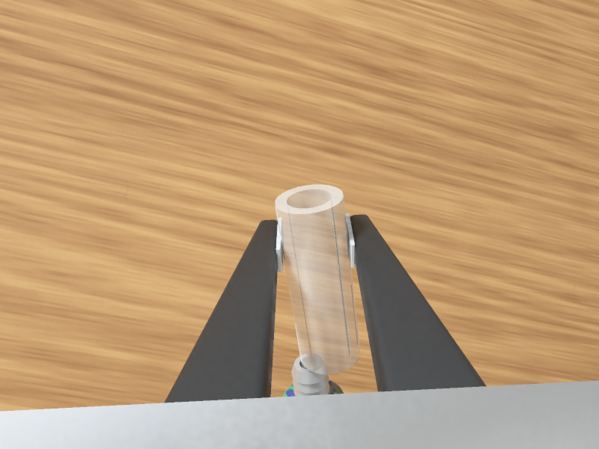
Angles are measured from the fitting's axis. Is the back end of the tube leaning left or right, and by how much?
Left, 2.0°
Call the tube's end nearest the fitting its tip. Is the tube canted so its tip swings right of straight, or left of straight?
Right
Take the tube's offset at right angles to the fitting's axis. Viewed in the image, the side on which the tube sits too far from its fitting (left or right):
Right
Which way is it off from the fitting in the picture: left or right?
Right
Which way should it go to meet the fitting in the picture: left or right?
Left
